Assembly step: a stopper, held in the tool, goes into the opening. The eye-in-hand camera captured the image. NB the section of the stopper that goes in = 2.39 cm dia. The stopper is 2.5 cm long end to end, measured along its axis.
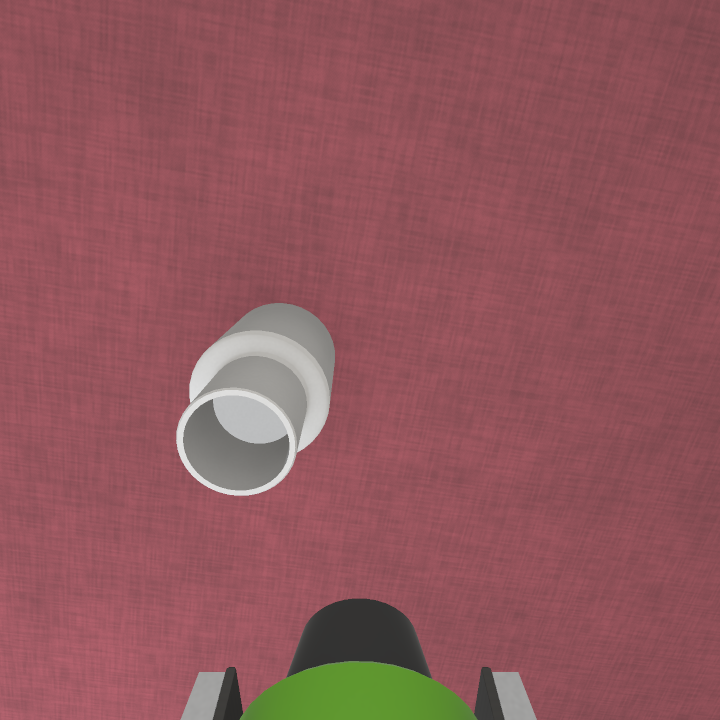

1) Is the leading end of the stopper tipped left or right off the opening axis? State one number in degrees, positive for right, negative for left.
+1
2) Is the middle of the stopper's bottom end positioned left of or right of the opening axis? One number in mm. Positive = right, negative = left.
+31.2
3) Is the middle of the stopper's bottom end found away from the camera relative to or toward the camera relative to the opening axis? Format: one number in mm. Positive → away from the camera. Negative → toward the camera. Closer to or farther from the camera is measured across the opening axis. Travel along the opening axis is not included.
+10.7
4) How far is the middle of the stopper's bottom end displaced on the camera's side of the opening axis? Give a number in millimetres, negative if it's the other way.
-10.7
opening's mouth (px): (236, 444)
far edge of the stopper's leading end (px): (347, 686)
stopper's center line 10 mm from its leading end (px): (359, 706)
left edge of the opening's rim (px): (183, 434)
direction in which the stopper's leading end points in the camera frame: [0.01, -0.30, 0.95]
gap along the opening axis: 38.0 mm
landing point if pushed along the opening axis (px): (357, 506)
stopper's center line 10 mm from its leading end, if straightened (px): (360, 706)
